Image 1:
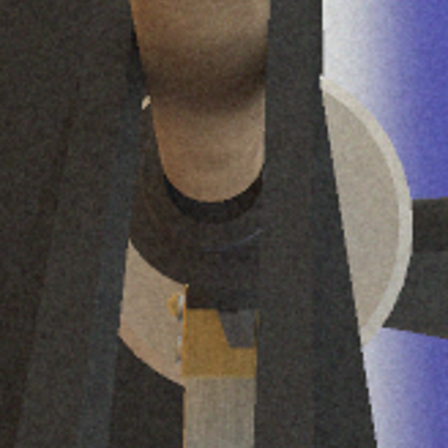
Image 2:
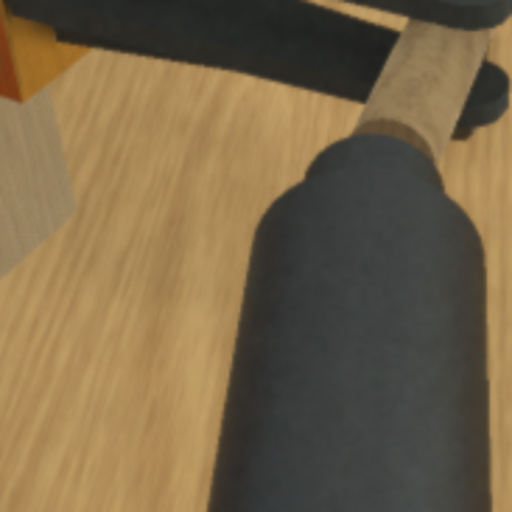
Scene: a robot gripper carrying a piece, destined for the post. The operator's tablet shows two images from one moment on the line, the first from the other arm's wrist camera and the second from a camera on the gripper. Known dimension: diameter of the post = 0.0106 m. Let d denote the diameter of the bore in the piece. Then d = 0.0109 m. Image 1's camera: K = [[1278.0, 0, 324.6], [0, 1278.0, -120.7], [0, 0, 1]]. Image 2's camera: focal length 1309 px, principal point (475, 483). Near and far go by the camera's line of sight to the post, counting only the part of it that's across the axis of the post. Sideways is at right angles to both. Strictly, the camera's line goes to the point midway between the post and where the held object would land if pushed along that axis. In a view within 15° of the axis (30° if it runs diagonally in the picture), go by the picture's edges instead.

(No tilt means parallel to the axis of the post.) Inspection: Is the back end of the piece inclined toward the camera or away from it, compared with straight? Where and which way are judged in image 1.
The back end is inclined 13° away from the camera.
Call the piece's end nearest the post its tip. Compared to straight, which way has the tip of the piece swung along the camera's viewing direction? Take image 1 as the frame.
Toward the camera
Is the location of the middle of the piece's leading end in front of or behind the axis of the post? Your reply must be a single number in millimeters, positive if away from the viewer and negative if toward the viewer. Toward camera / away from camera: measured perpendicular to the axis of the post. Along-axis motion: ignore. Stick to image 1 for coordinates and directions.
0
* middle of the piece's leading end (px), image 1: (214, 171)
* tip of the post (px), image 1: (212, 149)
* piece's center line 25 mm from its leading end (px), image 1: (226, 186)
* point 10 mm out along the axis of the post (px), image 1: (215, 179)
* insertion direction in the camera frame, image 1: [0.05, -0.50, -0.86]
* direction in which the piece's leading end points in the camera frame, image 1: [0.03, -0.29, -0.96]
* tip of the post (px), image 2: (390, 159)
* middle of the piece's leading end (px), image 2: (374, 194)
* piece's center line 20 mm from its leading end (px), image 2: (365, 311)
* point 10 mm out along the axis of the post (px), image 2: (367, 211)
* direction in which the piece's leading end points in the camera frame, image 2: [-0.01, -0.74, 0.67]
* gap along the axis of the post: 7 mm
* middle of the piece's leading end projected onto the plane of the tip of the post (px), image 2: (390, 159)
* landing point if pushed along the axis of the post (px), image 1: (212, 150)
